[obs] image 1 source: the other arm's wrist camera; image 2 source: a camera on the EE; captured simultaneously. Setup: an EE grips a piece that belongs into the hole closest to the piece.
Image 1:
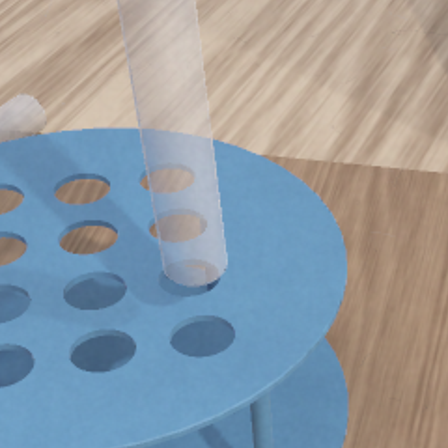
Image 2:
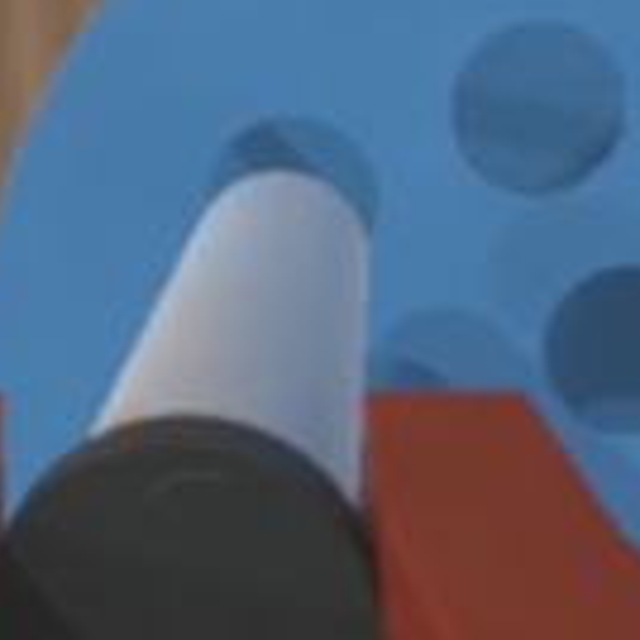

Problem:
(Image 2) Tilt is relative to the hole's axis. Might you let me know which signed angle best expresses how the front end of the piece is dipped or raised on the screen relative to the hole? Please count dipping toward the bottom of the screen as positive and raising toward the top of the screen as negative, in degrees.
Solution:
+3°

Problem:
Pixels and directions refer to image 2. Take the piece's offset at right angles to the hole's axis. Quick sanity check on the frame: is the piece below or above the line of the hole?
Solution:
Below
